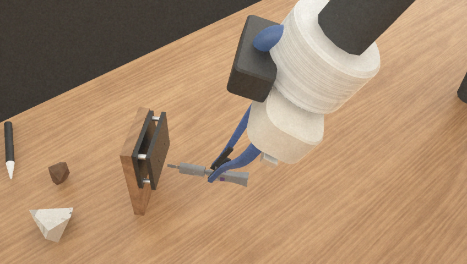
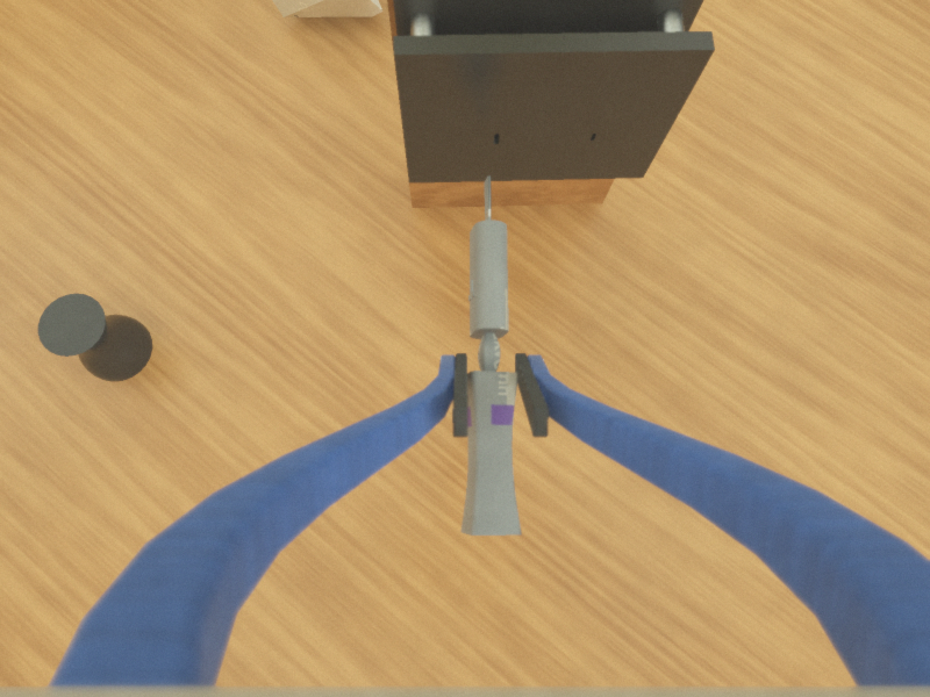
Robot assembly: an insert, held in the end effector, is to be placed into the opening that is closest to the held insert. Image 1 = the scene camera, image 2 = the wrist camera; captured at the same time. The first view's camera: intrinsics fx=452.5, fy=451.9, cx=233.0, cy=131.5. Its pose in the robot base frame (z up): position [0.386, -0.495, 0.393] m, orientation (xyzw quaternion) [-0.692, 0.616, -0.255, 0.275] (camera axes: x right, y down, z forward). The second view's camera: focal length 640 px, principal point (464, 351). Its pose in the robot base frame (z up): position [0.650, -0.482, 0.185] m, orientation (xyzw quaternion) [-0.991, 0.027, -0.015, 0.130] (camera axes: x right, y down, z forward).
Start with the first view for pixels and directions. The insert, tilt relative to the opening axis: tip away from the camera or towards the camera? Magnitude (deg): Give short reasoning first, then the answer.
If it were straight, the insert would be seen about 78° from end-on
It's seen about 79° from end-on
Its back end leans 79 - 78 = 1° away from the camera, so its tip points towards the camera
Answer: Towards, 1°
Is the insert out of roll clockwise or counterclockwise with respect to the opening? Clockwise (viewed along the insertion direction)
Clockwise
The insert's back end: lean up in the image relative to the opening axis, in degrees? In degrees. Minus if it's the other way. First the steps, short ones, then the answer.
Tip at (167, 165)
50 mm back along its center line: (217, 174)
If it were straight, that would be at (218, 171)
The difference has a component of 3.3 px down in the image
At about 1.03 px/mm, that's 3.3 / 1.03 = 3.2 mm
Its back end leans asin(3.2 / 50) = 4° that way, so its tip points up in the image
Answer: -4
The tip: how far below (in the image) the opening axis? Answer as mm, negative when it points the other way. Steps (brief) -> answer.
Tip at (167, 165), opening at (158, 160)
Gap along the axis ≈ 8.8 mm
Pushed straight in, it lands at (158, 164)
Its miss has a component of 3.7 px down in the image
Scale that way ≈ 1.02 px/mm
Offset = 3.7 / 1.02 = 3.6 mm
Answer: 3.6
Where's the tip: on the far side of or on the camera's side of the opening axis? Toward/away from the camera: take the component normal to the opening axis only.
Far side
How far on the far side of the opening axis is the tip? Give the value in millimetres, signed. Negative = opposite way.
0.7
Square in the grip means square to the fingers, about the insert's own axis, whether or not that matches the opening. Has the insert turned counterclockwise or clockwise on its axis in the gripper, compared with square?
Clockwise
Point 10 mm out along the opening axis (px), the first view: (169, 161)
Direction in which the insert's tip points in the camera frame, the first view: [-0.98, -0.17, 0.07]
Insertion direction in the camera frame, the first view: [-0.99, -0.10, 0.08]
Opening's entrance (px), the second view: (496, 139)
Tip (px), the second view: (487, 179)
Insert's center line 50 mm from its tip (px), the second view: (489, 391)
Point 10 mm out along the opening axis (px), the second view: (498, 177)
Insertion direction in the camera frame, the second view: [-0.04, -0.97, 0.26]
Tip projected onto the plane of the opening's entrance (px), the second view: (485, 146)
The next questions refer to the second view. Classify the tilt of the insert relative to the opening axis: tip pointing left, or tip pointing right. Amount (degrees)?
Right, 2°
